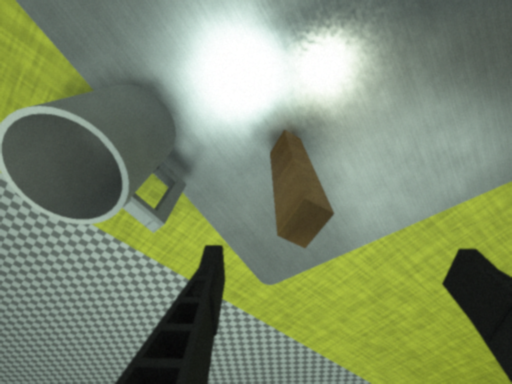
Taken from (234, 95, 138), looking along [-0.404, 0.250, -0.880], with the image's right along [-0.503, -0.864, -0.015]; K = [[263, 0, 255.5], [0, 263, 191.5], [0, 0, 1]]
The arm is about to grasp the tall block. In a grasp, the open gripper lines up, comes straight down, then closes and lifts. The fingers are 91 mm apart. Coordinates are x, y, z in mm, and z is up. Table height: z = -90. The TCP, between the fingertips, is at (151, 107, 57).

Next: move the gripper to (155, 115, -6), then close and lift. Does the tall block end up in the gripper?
Yes.

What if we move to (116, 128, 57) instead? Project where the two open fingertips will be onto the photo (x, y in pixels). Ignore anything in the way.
(227, 327) and (417, 330)

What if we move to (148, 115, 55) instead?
(214, 271) and (427, 275)

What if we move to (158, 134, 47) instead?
(170, 260) and (370, 263)

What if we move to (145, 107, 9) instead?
(240, 211) and (398, 213)
